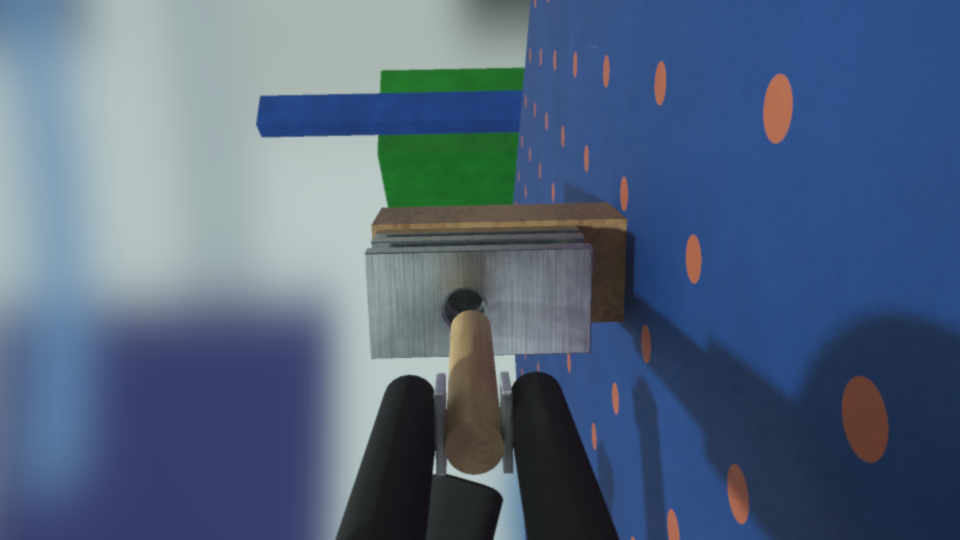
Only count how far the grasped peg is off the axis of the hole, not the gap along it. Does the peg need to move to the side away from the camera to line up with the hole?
No
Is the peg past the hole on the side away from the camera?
Yes
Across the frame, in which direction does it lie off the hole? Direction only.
right
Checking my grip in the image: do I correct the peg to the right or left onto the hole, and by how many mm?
Left, 2 mm
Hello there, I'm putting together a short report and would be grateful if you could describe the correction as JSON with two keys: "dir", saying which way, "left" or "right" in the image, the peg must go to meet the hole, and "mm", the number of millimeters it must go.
{"dir": "left", "mm": 2}
